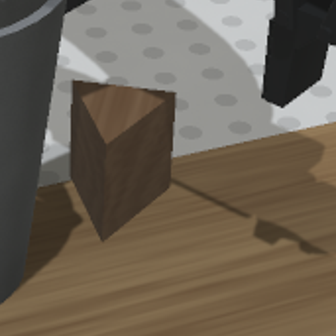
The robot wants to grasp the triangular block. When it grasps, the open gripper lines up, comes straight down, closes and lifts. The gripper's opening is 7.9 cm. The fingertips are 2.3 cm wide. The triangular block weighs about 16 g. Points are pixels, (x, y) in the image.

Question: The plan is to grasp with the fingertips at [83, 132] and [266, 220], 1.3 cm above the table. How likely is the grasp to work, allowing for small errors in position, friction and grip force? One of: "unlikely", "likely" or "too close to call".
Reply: too close to call
